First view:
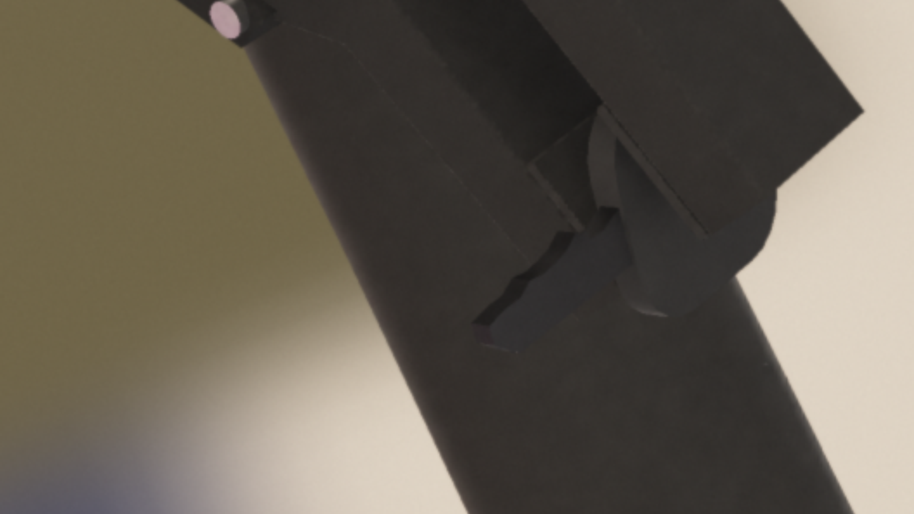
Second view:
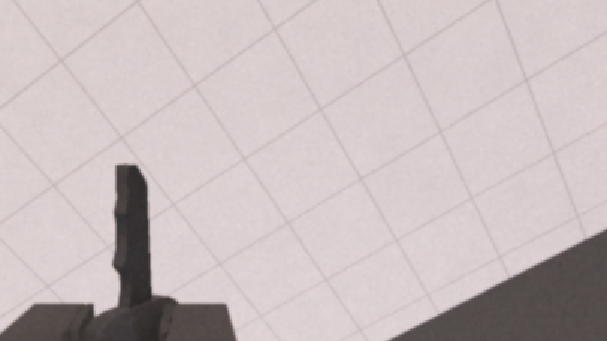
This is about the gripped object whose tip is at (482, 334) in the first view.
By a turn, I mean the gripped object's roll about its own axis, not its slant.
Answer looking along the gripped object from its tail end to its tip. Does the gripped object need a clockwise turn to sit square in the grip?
Yes
